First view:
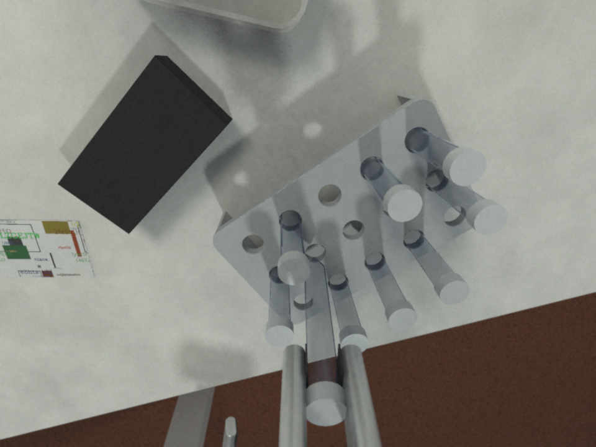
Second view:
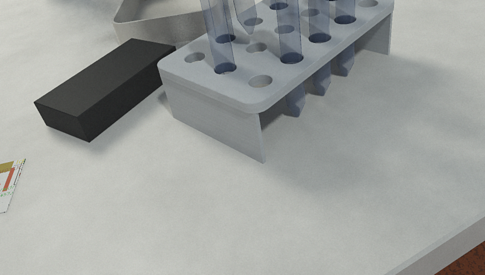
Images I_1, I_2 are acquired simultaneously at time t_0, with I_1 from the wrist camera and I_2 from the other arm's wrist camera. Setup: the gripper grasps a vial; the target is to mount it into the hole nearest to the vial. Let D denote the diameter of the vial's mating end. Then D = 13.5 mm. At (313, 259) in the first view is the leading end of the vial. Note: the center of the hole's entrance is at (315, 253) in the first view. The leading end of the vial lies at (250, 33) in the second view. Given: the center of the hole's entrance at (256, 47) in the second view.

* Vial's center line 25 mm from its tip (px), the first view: (315, 281)
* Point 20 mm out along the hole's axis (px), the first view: (318, 269)
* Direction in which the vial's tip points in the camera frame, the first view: [0.00, -0.44, 0.90]
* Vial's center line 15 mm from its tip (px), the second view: (246, 12)
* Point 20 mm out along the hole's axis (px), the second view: (252, 20)
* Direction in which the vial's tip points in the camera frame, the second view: [0.21, 0.75, 0.63]
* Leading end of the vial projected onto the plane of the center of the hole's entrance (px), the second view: (252, 47)
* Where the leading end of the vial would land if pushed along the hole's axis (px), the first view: (312, 251)
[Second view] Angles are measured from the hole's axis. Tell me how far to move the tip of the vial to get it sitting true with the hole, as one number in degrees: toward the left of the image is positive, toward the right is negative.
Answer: 3°
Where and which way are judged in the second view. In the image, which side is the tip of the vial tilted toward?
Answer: Right
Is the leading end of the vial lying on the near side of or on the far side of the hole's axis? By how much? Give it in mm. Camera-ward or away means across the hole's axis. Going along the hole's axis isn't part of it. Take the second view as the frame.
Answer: 1.4 mm to the far side
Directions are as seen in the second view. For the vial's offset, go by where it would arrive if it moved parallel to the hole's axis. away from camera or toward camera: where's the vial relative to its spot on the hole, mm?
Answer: away from camera, 1.4 mm
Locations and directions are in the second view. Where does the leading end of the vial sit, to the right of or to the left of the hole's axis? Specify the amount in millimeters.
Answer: 2.6 mm left
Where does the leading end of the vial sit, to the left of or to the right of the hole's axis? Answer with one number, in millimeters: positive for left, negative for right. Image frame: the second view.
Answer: +2.6
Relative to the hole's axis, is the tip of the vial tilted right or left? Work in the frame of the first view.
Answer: Right
